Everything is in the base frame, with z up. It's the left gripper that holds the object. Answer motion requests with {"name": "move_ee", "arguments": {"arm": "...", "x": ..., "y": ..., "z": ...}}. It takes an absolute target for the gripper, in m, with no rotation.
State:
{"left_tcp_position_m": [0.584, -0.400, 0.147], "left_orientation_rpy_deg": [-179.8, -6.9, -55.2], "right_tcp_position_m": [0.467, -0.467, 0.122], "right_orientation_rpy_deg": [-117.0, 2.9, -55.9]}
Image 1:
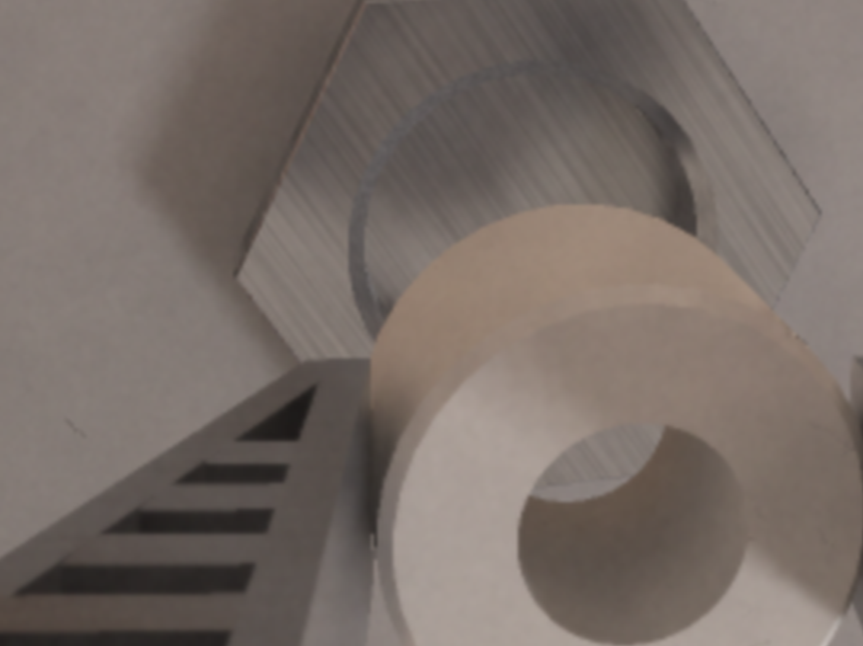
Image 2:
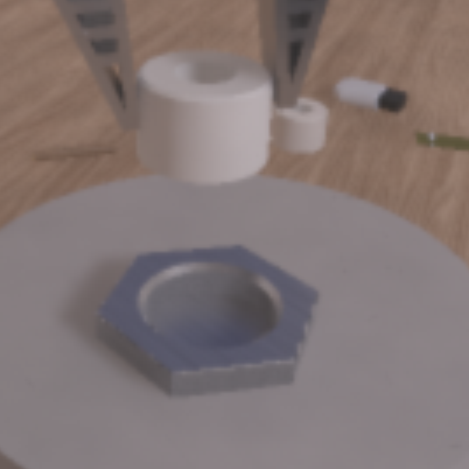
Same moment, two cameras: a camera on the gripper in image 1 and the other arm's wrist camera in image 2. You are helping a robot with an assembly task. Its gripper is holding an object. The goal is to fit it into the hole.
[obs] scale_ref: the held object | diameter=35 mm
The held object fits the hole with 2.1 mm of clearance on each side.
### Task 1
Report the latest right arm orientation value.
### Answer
[-117.0, 2.9, -55.9]
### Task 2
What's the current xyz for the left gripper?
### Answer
[0.584, -0.400, 0.147]
